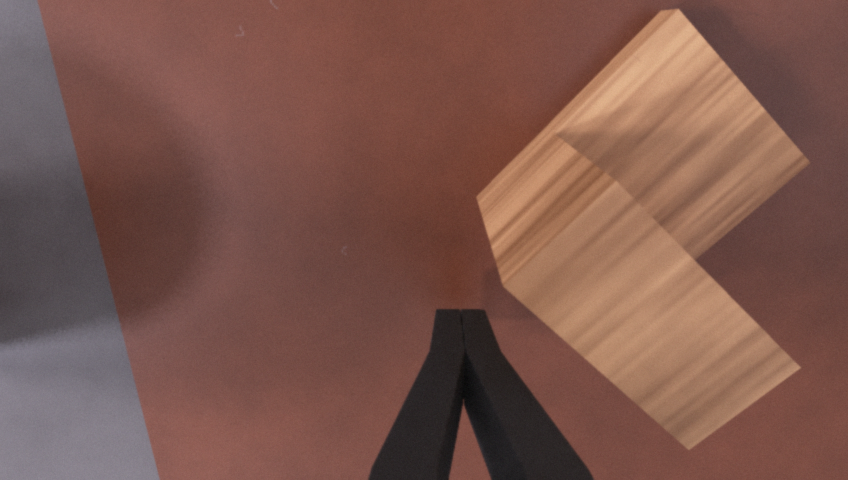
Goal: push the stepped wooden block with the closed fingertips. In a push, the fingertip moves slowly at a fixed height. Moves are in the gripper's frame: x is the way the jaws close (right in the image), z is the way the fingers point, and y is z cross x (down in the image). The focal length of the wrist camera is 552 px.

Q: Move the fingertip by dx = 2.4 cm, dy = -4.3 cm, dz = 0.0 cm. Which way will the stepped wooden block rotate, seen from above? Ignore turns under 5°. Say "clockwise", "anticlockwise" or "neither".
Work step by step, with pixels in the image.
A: The push goes from (459, 334) to (552, 196).
In the image, it goes mostly up.
The center of mass is at (622, 238). Projected to the push's height, it's at (609, 225).
The push's line passes left of the center of mass.
Pushing up, left of the center of mass, turns it clockwise.
Answer: clockwise

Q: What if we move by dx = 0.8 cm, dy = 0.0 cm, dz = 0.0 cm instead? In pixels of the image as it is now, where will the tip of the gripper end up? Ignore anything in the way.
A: (485, 334)

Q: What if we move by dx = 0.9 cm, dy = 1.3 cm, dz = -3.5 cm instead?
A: (500, 449)
